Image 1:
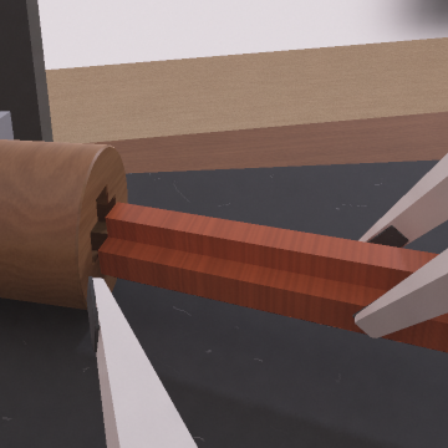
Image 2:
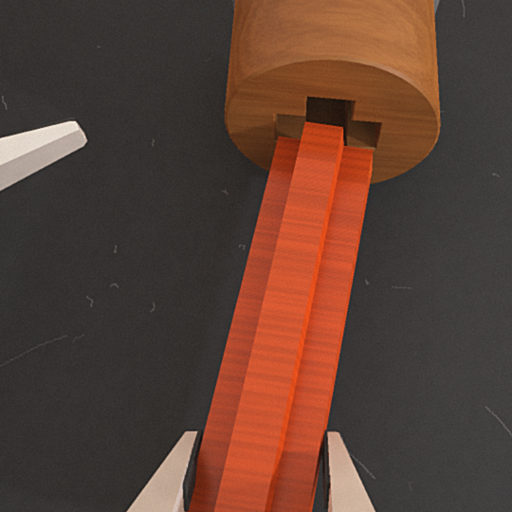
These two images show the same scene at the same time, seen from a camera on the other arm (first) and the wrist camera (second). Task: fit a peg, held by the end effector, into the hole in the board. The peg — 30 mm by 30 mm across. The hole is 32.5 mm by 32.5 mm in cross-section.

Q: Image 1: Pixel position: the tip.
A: [115, 239]
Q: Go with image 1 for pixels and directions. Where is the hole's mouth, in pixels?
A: [104, 227]
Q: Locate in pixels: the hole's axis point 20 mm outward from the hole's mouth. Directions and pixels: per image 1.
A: [152, 232]
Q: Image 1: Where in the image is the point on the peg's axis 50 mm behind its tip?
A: [236, 263]
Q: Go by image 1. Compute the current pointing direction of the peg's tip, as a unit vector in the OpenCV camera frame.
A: [-0.90, -0.10, 0.43]
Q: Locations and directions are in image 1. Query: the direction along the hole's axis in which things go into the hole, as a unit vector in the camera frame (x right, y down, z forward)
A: [-0.95, -0.05, 0.29]
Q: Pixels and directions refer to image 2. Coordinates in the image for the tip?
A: [326, 153]
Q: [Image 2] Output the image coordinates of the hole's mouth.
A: [327, 132]
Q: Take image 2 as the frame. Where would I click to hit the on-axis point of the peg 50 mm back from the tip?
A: [296, 296]
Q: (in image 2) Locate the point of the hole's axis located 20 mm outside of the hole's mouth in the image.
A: [326, 188]
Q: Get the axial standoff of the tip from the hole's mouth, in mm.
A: 4.3 mm
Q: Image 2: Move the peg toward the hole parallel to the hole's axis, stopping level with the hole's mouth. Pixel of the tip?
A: [326, 142]
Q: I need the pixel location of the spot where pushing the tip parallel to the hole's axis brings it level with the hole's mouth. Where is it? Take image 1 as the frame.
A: [105, 238]
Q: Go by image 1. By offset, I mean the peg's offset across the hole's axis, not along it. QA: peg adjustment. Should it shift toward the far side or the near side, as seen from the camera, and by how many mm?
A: Near side, 3.0 mm
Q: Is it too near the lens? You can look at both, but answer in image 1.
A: No
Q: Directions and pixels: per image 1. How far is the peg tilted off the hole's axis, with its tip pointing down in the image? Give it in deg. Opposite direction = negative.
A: -5
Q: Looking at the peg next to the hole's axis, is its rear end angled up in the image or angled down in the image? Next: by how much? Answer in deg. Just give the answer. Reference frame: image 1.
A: down, 5 degrees
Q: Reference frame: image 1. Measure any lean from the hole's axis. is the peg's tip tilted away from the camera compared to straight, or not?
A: yes
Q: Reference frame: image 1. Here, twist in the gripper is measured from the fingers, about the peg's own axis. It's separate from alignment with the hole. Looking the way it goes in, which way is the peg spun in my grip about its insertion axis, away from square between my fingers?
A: Counterclockwise
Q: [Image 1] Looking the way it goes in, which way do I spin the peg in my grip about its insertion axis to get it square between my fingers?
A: Clockwise
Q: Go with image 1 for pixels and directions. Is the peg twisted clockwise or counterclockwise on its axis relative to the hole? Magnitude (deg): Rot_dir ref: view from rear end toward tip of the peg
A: counterclockwise, 6 degrees
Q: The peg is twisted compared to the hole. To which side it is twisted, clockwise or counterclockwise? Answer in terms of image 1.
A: Counterclockwise
